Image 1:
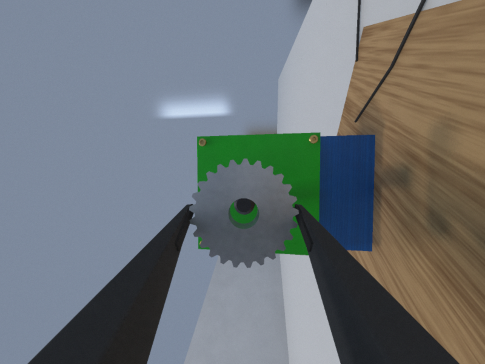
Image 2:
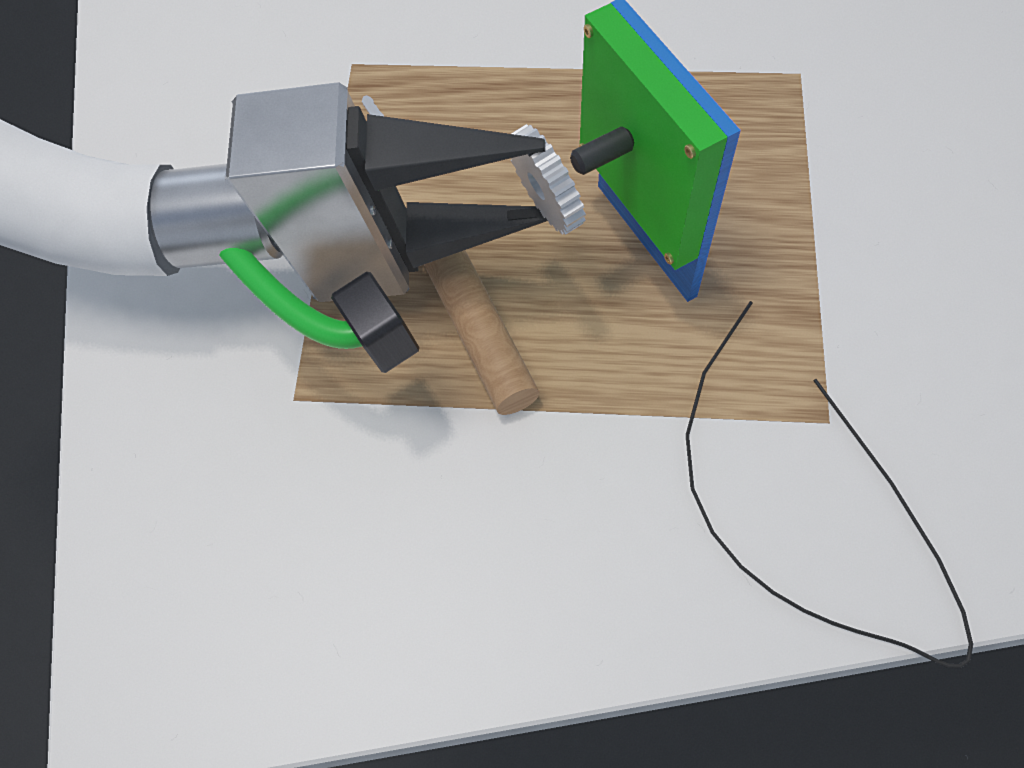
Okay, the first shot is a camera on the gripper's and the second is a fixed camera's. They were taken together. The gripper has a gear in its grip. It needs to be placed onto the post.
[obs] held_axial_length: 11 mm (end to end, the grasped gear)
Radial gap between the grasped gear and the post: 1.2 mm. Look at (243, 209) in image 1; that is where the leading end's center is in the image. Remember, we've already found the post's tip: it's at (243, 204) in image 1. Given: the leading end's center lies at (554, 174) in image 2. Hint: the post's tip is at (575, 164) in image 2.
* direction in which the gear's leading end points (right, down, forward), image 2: [0.84, -0.54, 0.08]
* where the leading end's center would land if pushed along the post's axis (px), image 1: (246, 206)
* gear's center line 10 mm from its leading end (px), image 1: (243, 213)
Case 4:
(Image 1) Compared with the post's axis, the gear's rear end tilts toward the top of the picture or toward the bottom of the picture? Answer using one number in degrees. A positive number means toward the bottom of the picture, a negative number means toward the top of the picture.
-1
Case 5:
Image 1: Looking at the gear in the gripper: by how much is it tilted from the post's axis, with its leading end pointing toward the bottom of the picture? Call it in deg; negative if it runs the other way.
1
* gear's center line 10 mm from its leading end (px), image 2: (538, 184)
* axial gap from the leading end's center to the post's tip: 11.9 mm
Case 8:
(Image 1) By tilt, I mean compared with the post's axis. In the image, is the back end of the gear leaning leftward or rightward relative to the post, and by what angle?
Rightward, 7°
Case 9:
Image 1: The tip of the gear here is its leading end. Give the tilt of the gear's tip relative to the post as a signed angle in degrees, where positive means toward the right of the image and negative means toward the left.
-7°
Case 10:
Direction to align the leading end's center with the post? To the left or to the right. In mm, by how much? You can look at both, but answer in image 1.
left, 1.6 mm
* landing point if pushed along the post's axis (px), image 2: (574, 164)
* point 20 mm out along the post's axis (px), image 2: (541, 180)
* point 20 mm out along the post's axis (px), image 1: (239, 211)
